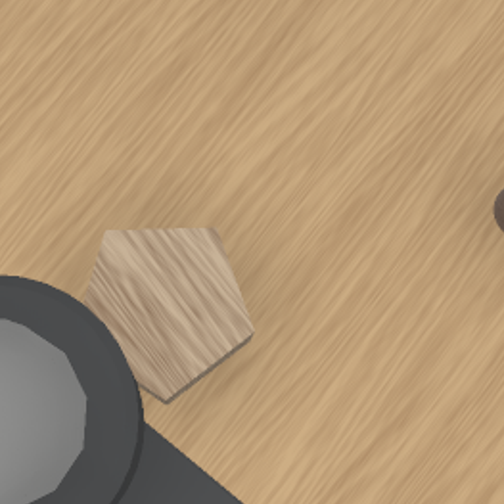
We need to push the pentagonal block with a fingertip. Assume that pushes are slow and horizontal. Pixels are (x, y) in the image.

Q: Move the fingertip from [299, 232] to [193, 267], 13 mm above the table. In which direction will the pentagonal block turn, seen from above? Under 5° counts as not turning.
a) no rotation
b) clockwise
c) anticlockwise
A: c
